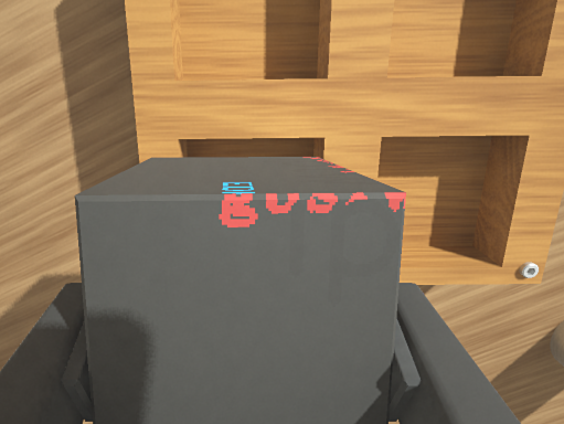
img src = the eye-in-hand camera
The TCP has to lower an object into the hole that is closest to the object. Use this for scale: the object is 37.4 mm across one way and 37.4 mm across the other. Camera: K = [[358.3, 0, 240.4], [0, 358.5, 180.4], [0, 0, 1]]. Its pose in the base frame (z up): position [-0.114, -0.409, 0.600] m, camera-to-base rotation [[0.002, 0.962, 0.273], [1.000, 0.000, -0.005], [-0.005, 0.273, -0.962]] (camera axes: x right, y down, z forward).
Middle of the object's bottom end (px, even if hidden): (235, 235)
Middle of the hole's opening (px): (251, 207)
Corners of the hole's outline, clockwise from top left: (178, 139), (324, 137), (318, 269), (186, 270)
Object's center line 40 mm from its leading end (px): (242, 336)
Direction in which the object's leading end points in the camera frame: [-0.04, -0.17, 0.99]
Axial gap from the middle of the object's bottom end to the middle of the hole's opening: 27.5 mm
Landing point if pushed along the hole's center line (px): (237, 198)
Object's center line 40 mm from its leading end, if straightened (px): (229, 366)
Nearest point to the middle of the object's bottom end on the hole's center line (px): (254, 247)
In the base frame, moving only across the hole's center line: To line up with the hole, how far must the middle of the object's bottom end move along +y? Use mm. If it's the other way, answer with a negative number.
4.6
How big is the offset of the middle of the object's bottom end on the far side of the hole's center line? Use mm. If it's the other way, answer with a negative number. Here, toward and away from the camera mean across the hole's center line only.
-3.0
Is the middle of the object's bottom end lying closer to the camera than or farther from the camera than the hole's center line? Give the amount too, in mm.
Closer, 3.0 mm
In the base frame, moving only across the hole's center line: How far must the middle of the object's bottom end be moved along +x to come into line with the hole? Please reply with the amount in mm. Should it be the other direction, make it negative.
2.9
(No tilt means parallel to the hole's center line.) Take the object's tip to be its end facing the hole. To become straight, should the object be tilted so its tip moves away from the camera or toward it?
It should be tilted so its tip moves toward the camera.
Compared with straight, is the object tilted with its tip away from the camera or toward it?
It's tilted with its tip away from the camera.
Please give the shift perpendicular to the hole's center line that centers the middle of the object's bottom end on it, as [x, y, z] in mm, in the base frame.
[2.9, 4.6, 0.0]
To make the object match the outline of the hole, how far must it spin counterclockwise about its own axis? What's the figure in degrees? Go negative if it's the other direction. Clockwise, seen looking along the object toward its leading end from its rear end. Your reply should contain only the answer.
1
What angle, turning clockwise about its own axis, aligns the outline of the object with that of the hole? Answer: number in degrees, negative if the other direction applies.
-1
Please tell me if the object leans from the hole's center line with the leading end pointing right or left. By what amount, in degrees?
Left, 3°
